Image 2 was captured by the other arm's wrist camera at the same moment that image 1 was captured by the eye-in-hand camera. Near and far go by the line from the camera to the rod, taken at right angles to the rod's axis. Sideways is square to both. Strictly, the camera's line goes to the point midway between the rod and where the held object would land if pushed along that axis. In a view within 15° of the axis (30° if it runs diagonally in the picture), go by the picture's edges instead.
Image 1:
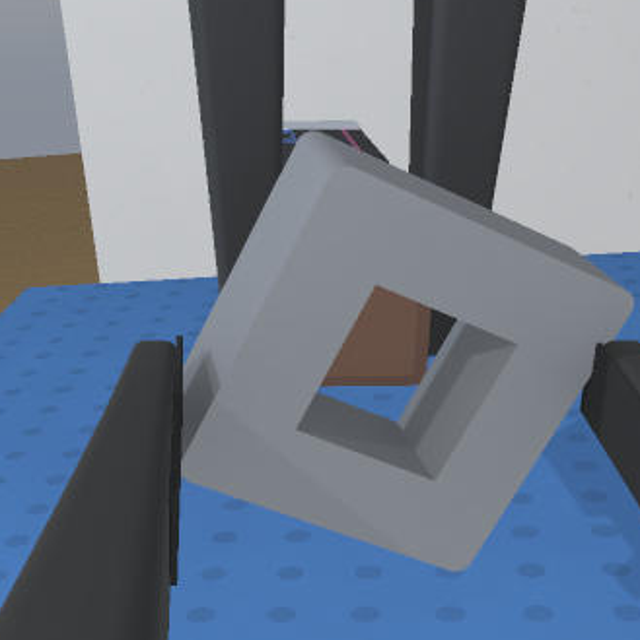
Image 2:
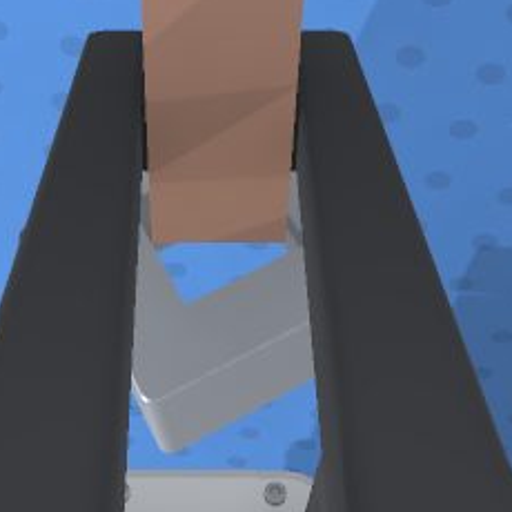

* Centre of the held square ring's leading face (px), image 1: [369, 334]
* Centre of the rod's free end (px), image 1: [365, 328]
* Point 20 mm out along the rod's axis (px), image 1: [395, 393]
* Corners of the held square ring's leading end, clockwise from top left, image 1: [304, 124], [583, 252], [424, 511], [157, 416]
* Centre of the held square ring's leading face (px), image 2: [217, 220]
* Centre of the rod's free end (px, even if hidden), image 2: [217, 202]
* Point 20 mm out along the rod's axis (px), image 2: [216, 298]
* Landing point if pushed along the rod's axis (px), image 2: [217, 204]
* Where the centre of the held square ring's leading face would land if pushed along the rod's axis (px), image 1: [365, 325]

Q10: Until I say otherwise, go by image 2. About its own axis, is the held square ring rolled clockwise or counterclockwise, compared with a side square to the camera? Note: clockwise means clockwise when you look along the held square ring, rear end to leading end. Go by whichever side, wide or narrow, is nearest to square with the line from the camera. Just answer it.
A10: Clockwise

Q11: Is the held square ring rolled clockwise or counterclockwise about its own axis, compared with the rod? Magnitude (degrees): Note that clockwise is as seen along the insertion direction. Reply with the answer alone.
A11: 26 deg clockwise

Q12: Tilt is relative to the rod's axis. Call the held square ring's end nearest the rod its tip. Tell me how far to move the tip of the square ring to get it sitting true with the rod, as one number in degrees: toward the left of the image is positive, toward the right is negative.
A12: -7°

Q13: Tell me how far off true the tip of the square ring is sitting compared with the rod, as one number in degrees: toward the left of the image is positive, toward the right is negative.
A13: 7°

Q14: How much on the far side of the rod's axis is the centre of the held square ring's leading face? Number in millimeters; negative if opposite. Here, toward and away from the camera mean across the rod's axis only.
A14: -0.4

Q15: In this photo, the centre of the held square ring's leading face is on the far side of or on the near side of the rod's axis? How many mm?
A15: 0.4 mm to the near side

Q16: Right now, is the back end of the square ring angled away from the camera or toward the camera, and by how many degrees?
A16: Away from the camera, 5 degrees

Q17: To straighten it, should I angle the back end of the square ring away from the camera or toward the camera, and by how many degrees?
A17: Toward the camera, 5 degrees

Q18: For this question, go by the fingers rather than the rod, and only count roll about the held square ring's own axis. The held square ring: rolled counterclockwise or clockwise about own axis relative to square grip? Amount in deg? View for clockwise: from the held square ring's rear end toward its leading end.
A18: 26 deg clockwise

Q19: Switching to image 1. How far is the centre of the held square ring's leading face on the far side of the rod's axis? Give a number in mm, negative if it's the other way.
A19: -0.3

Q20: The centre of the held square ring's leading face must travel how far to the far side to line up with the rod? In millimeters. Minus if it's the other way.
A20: 0.3
